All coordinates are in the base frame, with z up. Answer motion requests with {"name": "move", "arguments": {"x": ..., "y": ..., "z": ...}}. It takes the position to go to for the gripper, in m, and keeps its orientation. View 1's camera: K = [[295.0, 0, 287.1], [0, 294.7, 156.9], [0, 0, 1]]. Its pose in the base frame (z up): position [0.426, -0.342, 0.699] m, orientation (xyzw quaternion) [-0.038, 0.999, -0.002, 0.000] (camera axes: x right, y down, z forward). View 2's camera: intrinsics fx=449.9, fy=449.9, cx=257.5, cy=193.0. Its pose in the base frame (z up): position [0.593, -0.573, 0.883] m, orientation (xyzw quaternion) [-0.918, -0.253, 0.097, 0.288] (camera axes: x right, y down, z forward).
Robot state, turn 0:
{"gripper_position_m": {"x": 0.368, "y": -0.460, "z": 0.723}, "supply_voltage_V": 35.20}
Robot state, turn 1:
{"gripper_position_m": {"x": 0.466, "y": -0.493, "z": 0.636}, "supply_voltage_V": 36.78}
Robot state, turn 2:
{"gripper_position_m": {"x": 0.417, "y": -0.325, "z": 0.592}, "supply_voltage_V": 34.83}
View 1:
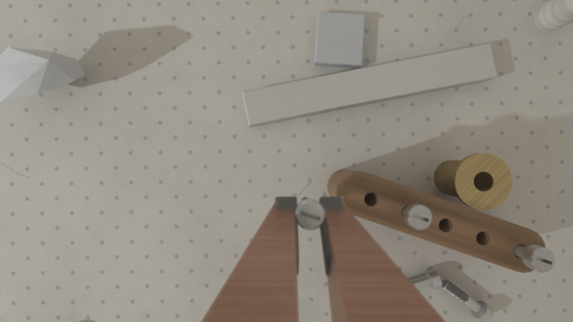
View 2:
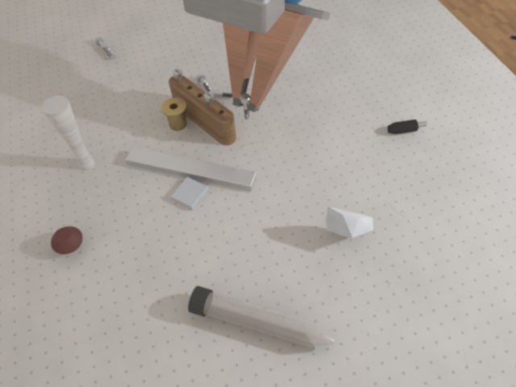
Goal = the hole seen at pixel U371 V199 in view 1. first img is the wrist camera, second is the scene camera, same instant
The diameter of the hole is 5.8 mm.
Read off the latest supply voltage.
34.83 V
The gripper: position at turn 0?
{"x": 0.368, "y": -0.460, "z": 0.723}
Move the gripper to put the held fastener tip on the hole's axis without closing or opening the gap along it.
{"name": "move", "arguments": {"x": 0.390, "y": -0.328, "z": 0.592}}
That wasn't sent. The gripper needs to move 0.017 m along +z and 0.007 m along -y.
{"name": "move", "arguments": {"x": 0.417, "y": -0.332, "z": 0.609}}
